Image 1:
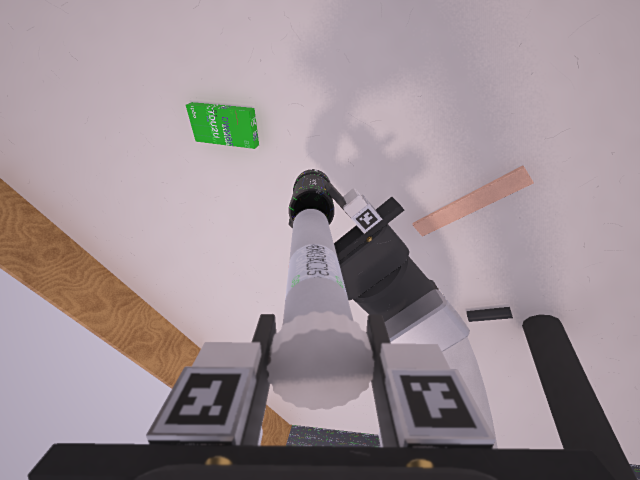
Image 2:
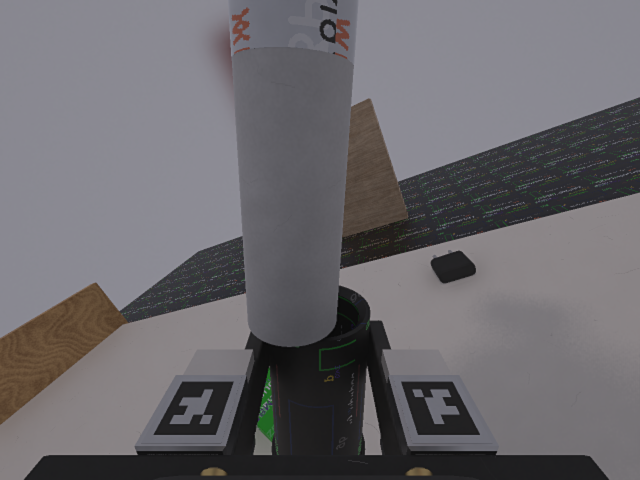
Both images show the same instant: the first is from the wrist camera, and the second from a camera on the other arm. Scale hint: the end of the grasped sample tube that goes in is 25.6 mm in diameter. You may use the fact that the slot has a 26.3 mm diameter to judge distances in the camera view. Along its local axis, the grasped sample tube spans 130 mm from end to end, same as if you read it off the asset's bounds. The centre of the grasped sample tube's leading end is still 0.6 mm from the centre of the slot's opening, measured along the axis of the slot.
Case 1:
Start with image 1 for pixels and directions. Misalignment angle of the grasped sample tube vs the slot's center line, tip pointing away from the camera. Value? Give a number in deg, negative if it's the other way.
1

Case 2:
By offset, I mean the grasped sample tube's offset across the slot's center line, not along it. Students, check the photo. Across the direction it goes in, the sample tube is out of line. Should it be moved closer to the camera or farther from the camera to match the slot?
Closer

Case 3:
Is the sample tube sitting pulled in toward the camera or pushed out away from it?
Pushed out away from the camera, 10 mm.

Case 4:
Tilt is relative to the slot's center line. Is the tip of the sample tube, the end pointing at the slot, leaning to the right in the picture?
No
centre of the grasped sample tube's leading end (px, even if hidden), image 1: (310, 225)
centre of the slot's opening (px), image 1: (311, 211)
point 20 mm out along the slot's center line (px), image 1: (311, 220)
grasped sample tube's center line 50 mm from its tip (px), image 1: (313, 255)
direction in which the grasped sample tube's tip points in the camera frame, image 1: [-0.06, -0.38, 0.92]
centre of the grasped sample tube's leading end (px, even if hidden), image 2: (292, 318)
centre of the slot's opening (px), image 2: (318, 307)
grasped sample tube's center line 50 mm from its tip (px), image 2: (293, 137)
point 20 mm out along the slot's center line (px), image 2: (317, 248)
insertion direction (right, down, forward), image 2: [0.00, 0.95, 0.32]
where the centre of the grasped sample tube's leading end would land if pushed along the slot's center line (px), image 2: (292, 320)
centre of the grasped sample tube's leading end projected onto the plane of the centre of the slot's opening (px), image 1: (310, 225)

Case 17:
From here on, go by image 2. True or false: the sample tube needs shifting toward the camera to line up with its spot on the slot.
False

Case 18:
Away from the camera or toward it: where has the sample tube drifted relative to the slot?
Toward it
